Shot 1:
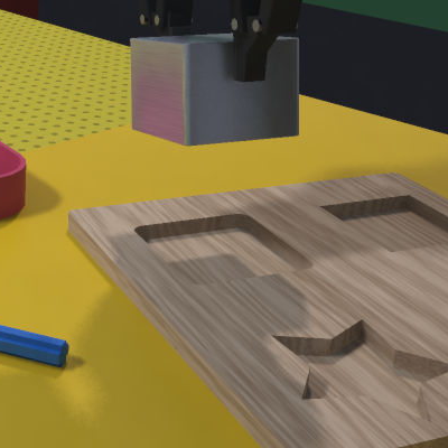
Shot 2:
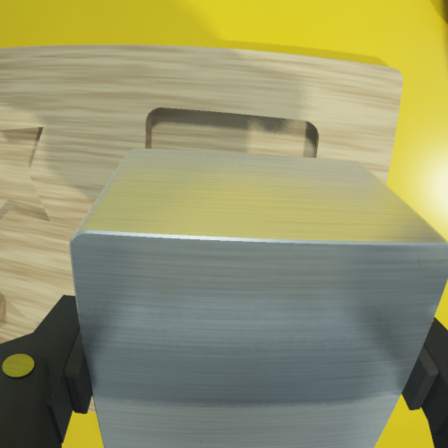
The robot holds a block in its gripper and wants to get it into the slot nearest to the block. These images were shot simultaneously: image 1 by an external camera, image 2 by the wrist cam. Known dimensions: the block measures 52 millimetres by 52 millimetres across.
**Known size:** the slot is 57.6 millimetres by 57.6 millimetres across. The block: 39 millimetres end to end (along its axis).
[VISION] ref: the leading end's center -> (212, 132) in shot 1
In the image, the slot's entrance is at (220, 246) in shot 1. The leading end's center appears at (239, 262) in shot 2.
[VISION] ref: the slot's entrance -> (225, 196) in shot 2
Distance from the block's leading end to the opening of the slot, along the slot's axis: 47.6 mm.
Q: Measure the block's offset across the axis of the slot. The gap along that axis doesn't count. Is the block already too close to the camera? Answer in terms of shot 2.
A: Yes
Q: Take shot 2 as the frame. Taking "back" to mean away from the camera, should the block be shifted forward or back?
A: back
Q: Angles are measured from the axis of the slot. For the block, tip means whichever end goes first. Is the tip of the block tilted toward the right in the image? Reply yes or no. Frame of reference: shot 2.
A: no
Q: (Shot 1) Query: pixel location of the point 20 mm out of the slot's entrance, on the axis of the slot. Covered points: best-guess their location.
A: (224, 202)
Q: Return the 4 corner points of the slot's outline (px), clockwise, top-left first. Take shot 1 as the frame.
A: (130, 227), (245, 212), (318, 267), (192, 286)
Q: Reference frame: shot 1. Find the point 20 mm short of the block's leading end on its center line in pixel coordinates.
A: (212, 84)
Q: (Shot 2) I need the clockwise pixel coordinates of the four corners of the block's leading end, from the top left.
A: (125, 147), (366, 161), (325, 345), (133, 341)
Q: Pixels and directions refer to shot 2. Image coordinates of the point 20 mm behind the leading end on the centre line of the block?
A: (247, 314)
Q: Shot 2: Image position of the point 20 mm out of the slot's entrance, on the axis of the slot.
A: (216, 219)
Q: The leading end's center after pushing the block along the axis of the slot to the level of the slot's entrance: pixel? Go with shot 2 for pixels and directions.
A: (255, 192)
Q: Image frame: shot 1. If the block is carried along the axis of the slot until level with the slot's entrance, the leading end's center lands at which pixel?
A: (204, 237)
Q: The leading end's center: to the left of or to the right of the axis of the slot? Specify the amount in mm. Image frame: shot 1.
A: 7.3 mm left
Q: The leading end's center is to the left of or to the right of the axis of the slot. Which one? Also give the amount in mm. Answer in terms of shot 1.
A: 7.3 mm left
